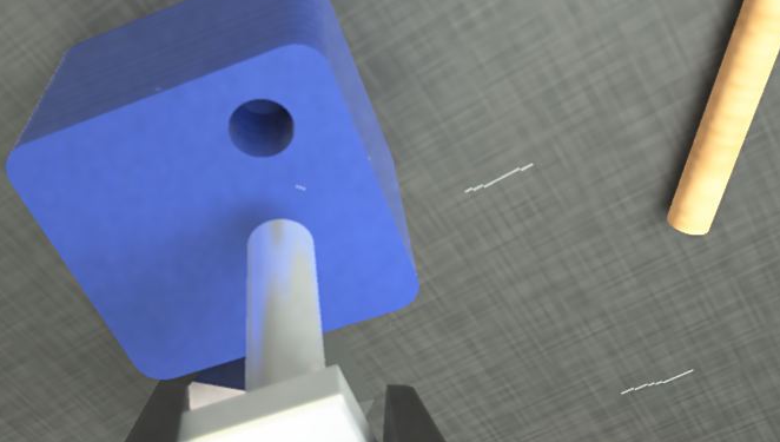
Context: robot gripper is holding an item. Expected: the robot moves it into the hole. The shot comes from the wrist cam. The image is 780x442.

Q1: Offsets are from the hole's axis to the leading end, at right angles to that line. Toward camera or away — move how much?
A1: 12 mm toward the camera.

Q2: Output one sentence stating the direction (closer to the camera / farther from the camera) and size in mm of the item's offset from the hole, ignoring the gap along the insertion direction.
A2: The item is 12 mm farther from the camera.

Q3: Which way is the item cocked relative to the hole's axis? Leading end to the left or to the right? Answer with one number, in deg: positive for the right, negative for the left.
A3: -1.8

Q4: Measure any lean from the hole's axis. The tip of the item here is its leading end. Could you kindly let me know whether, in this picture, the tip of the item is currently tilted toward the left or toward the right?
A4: The tip is tilted toward the left.

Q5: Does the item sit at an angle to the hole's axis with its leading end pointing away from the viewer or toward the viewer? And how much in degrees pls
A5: 0.9° toward

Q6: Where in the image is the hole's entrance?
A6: (261, 128)

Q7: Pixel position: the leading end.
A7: (280, 246)

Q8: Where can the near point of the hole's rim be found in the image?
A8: (262, 98)

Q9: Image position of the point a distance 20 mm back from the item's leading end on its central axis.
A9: (284, 355)

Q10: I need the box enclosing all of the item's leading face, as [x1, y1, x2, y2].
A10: [247, 219, 313, 272]

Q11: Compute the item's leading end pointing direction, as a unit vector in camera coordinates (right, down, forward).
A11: [-0.03, -0.53, 0.85]

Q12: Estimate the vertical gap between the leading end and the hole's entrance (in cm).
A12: 0.9

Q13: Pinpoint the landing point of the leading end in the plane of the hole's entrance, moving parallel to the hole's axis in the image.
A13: (281, 206)
